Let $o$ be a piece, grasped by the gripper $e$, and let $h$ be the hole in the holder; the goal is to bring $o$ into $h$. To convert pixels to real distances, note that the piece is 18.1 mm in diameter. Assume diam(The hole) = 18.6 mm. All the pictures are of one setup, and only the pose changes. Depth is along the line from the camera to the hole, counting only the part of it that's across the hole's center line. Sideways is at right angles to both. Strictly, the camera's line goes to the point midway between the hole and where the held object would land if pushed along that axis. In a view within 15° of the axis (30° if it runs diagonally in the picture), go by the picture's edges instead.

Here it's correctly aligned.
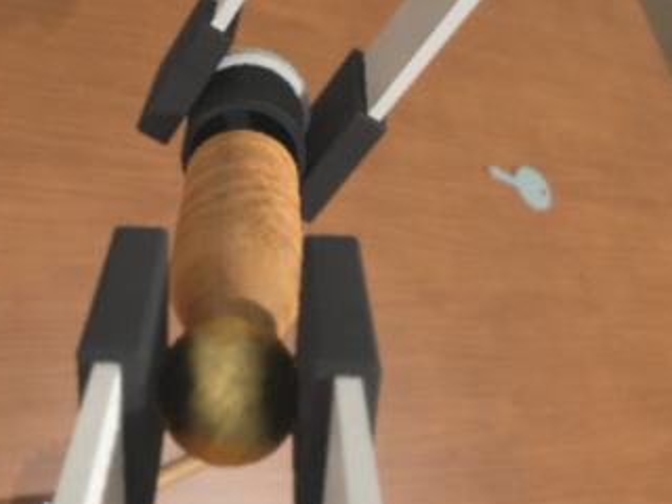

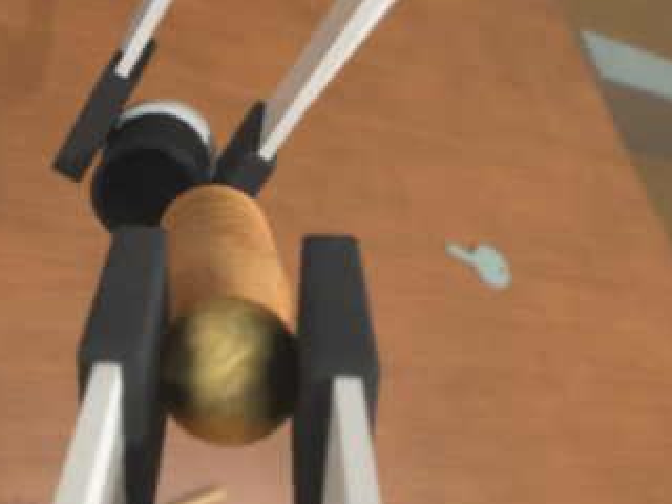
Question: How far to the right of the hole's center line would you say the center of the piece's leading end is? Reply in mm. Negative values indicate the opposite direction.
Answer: 13.2
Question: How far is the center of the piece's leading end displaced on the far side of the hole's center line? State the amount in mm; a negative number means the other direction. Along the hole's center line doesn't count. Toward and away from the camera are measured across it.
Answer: -3.1
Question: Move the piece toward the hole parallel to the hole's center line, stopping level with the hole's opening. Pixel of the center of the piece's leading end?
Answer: (218, 196)
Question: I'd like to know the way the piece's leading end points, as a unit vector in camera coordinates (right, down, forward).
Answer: [0.01, -0.20, 0.98]

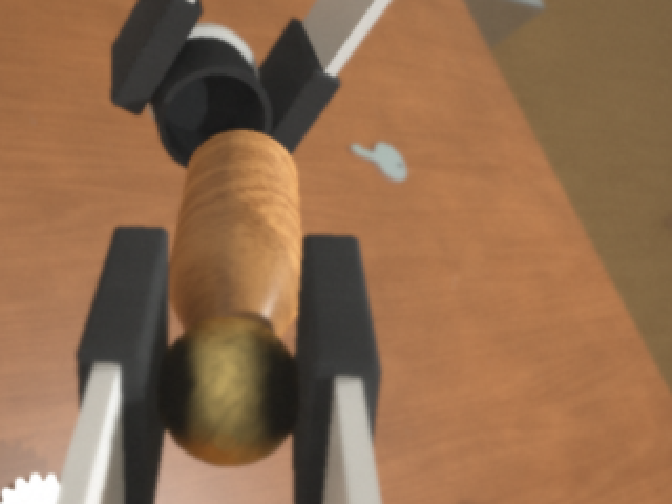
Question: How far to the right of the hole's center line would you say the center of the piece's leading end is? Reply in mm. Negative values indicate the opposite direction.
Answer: 0.5
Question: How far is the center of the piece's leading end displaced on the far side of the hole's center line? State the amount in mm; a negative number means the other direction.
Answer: 1.7
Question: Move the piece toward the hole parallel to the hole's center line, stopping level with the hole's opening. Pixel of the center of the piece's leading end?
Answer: (221, 129)
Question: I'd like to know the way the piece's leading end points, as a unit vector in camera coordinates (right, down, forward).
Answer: [0.09, -0.44, 0.90]
